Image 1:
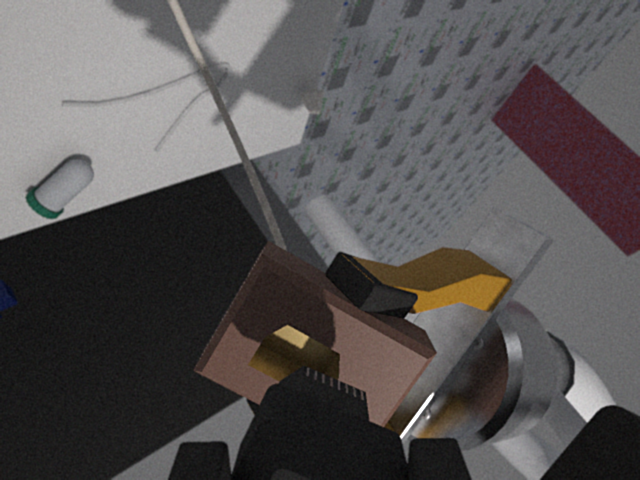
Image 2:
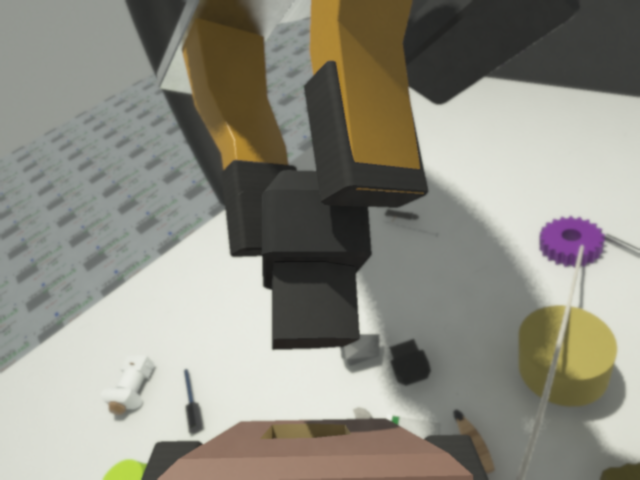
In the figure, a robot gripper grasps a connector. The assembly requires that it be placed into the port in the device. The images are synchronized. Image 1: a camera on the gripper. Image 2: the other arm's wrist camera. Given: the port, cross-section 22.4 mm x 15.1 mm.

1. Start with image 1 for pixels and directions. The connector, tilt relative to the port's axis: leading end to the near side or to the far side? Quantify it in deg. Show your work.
Leading end at (321, 403)
20 mm back along its center line: (319, 469)
If it were straight, that would be at (321, 468)
The difference has a component of 0.9 px to the far side
At about 4.62 px/mm, that's 0.9 / 4.62 = 0.2 mm
Its rear end leans asin(0.2 / 20) = 1° that way, so its leading end points to the near side
So: near side, 1°
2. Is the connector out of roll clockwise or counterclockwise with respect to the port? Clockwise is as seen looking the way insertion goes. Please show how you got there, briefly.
Across its leading end, its midline runs from (277, 385) to (364, 422)
Matched to the port, that would run from (279, 381) to (362, 425)
So it's rolled about 6° counterclockwise
So: counterclockwise
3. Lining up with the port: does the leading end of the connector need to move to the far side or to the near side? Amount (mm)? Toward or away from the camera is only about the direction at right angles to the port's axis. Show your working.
Image 1: leading end at (321, 403), port at (299, 362)
Image 2: leading end at (312, 345), port at (307, 429)
Let g be the gap along the axis, d the offset away from image 1's camera, and s the offset to the right in image 1
s ≈ 5.9 mm
In image 1 it looks 8.6 mm out along the axis: 0.49 g + 0.87 d - 0.04 s = 8.6
In image 2 it looks 14.2 mm out along the axis: 0.99 g - 0.05 d - 0.09 s = 14.2
Solving: g = 15.0 mm, d = 1.7 mm
So: near side, 1.7 mm
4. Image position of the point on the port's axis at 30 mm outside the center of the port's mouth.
(291, 440)
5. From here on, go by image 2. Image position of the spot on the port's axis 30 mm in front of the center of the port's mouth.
(306, 271)
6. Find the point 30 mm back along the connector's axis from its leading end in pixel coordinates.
(308, 193)
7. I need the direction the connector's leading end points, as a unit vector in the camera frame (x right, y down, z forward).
[0.03, 0.95, -0.31]
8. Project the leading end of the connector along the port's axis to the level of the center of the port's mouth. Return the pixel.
(313, 433)
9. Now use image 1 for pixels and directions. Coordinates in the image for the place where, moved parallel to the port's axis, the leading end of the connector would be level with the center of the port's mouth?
(321, 369)
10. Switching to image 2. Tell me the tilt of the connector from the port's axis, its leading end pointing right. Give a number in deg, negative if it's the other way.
1
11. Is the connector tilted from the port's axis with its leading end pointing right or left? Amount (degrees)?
right, 1°
